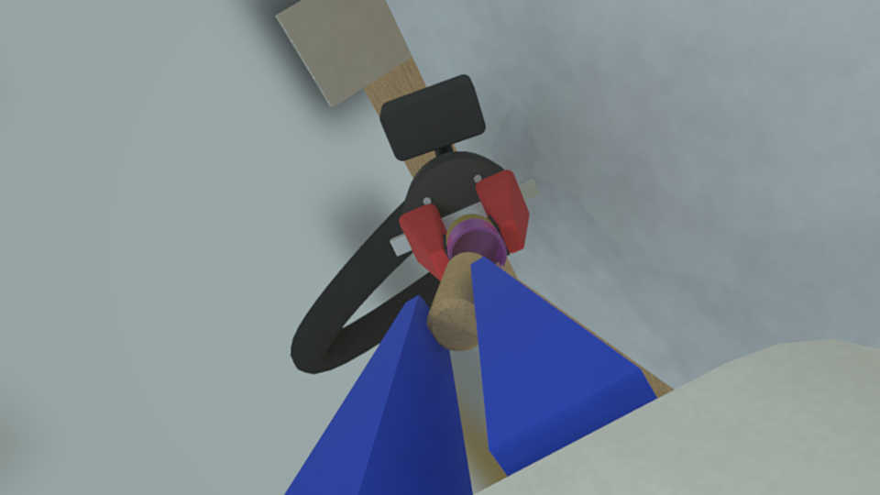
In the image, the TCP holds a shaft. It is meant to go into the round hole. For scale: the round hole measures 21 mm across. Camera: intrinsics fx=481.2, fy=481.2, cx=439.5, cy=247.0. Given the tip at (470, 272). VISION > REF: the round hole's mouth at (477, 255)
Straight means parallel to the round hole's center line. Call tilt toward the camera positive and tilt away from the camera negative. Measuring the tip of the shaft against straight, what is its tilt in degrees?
+3.6°
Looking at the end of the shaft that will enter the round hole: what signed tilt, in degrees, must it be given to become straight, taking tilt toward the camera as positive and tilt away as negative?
-3.6°
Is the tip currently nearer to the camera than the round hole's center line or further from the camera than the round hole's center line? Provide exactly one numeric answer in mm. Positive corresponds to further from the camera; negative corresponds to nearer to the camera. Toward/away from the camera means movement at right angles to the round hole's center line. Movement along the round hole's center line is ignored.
+1.7
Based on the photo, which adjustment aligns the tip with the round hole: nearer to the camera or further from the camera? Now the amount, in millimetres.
nearer, 1.7 mm
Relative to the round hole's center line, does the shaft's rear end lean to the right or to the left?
left
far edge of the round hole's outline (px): (485, 278)
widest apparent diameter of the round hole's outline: 52 px
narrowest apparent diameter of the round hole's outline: 50 px
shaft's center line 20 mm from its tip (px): (463, 296)
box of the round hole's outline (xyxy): [451, 230, 503, 280]
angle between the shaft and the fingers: 11.7°
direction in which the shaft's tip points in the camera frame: [0.16, -0.36, 0.92]
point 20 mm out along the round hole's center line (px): (483, 269)
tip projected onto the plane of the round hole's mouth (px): (467, 262)
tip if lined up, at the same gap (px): (481, 264)
